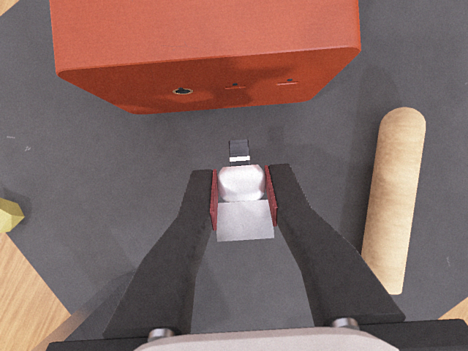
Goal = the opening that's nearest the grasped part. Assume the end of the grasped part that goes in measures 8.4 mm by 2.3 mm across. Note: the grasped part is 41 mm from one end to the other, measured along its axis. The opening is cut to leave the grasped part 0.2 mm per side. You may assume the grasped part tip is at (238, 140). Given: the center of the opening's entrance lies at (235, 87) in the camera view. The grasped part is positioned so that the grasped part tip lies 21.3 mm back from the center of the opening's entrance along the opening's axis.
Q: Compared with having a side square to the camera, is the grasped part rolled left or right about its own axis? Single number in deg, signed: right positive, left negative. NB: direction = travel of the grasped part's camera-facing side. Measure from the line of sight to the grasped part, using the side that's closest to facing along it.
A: 0

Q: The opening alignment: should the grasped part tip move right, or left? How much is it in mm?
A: 0.2 mm right

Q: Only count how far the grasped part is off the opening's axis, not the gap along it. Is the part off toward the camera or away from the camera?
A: away from the camera

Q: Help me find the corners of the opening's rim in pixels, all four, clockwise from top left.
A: (224, 87), (245, 85), (245, 87), (224, 89)

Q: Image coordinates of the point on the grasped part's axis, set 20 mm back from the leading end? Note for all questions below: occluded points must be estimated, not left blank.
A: (241, 187)

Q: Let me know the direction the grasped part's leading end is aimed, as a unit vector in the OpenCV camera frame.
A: [-0.07, -1.00, -0.03]

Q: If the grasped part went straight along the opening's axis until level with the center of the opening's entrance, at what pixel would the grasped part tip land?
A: (234, 89)
